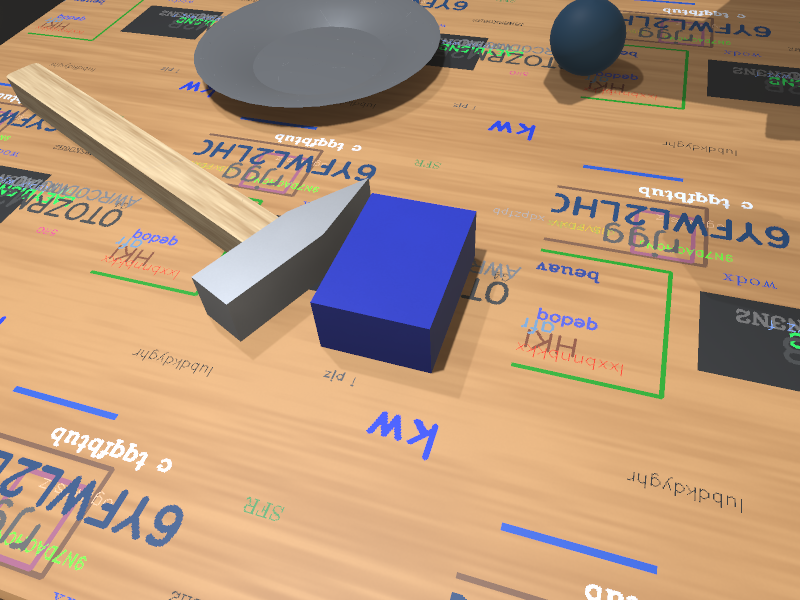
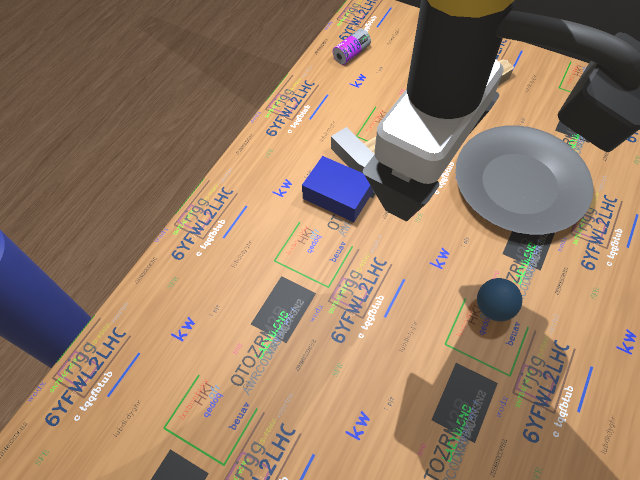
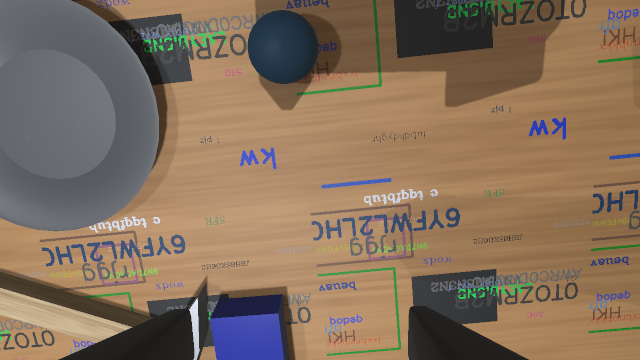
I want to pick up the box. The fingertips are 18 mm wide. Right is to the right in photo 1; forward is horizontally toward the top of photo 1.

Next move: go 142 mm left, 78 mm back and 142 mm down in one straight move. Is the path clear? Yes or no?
No
